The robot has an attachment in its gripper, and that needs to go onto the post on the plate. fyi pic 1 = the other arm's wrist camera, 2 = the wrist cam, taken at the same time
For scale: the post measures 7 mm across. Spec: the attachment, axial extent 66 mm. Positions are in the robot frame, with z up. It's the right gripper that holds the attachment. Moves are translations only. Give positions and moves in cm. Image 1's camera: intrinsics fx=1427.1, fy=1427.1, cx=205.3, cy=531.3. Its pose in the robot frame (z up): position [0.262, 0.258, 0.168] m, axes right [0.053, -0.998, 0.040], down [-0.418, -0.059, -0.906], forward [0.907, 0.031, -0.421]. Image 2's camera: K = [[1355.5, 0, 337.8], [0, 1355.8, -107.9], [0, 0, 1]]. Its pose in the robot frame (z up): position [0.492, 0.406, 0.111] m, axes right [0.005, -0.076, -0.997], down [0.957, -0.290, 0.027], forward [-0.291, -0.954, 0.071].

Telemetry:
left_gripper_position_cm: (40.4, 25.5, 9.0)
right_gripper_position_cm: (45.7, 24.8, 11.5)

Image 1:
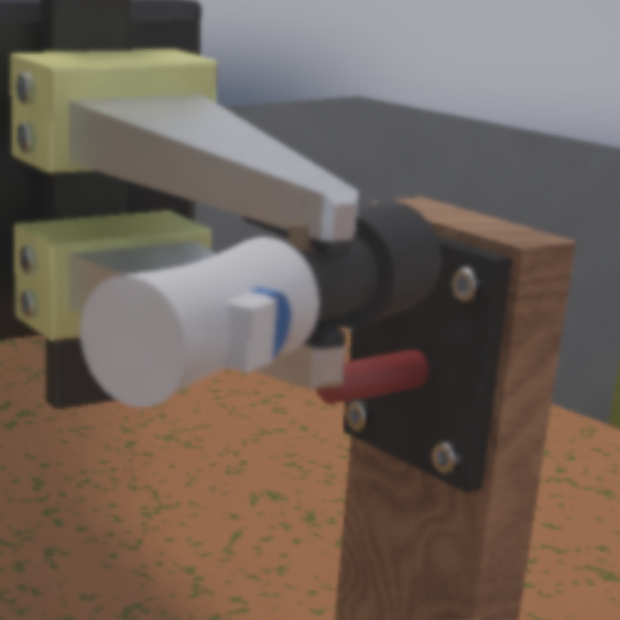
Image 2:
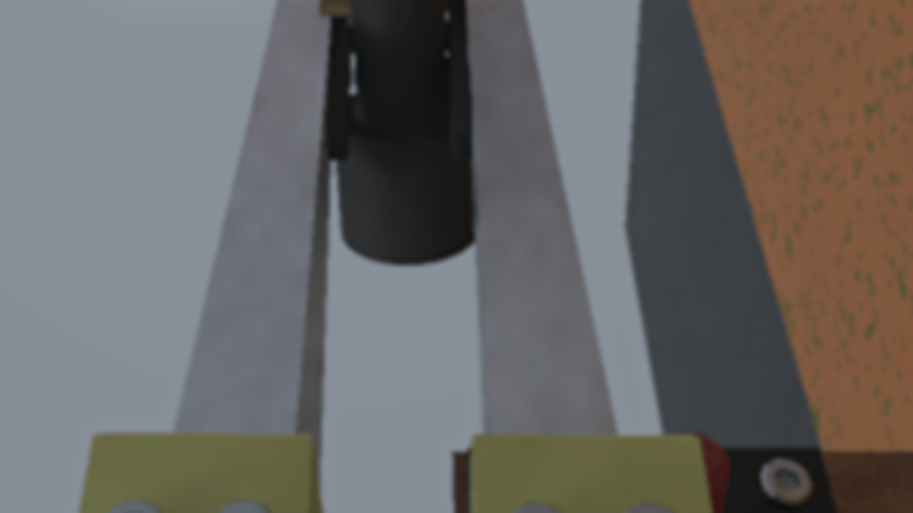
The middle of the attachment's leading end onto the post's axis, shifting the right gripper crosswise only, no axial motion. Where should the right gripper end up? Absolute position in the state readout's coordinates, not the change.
(47.6, 26.3, 8.5)

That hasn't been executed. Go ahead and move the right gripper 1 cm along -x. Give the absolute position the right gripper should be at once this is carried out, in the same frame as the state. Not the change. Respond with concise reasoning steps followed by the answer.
Now at (45.7, 24.8, 11.5)
Move by (-1.0, 0.0, 0.0)
x: 45.7 - 1.0 = 44.7
y: 24.8 + 0.0 = 24.8
z: 11.5 + 0.0 = 11.5
So: (44.7, 24.8, 11.5)
